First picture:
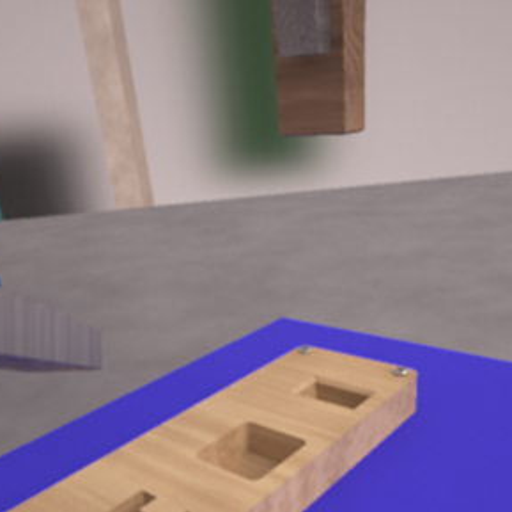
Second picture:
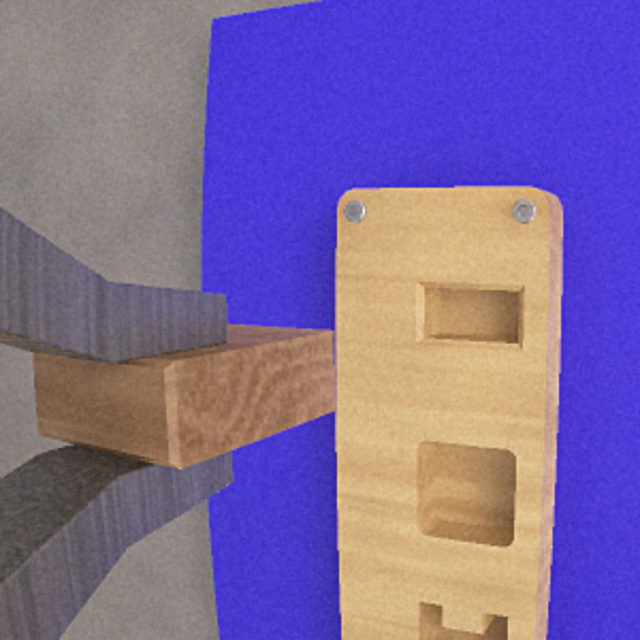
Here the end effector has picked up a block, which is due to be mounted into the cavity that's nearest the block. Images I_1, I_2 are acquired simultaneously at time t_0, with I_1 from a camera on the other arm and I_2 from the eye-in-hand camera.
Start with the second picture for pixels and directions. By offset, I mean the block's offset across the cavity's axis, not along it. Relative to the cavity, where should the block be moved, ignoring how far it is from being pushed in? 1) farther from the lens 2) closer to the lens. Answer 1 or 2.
2
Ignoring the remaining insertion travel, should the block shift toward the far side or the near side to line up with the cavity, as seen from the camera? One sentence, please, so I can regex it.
It should shift toward the near side.
